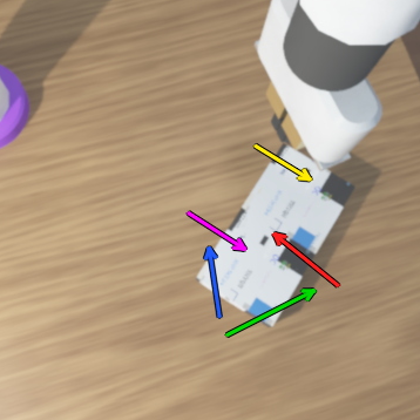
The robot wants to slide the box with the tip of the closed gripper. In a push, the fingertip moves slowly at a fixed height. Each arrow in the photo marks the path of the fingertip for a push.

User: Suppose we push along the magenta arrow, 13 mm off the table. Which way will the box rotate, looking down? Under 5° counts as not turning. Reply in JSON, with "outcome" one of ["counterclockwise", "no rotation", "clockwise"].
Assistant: {"outcome": "counterclockwise"}
